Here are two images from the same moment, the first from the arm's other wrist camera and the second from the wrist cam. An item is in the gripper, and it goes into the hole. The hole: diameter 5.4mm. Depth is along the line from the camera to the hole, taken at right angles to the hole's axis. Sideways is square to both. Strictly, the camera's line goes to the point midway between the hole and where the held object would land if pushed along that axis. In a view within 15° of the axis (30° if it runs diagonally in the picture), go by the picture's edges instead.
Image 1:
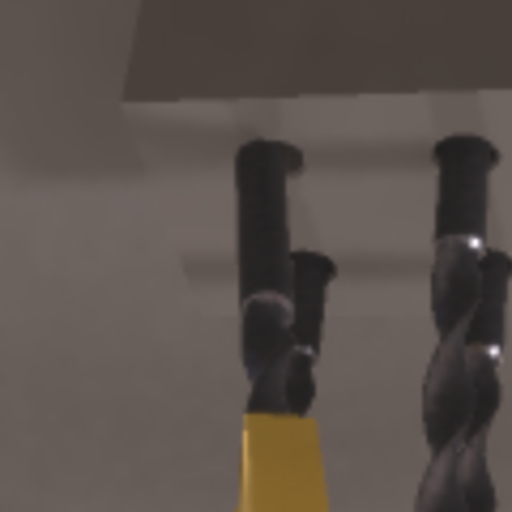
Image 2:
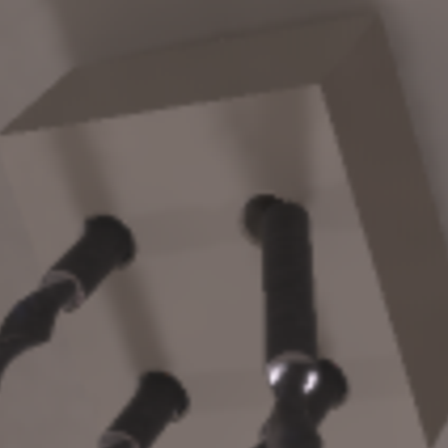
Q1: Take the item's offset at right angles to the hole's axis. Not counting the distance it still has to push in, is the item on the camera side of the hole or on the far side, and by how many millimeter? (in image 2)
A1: On the camera side, 2.6 mm.

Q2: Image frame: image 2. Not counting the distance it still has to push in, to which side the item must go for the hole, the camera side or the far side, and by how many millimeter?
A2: To the far side, 2.6 mm.

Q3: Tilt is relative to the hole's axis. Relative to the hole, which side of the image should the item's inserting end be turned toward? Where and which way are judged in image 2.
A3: Right

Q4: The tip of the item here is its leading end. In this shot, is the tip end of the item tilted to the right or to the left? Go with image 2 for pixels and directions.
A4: It's tilted to the left.

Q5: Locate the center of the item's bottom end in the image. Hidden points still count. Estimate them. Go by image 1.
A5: [259, 157]

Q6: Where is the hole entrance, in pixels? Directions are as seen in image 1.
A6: [274, 160]

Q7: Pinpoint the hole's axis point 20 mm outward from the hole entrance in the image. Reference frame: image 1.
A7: [249, 342]

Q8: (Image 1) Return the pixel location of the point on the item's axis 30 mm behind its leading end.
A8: [269, 361]

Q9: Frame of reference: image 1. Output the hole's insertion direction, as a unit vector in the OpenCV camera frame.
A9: [0.15, -0.80, 0.58]

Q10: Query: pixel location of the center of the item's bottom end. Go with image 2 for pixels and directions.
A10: [285, 219]

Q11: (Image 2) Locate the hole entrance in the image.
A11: [267, 221]

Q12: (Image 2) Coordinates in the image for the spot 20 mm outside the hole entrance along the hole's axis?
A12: [187, 322]

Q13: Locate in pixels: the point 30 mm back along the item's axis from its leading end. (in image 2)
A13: [294, 421]

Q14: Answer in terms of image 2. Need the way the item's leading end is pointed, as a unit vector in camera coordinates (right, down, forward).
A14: [0.03, -0.55, 0.84]

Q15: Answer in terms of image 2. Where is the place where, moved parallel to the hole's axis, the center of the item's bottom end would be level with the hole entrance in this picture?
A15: [292, 211]

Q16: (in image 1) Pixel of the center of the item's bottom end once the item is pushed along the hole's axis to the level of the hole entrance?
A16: [261, 142]
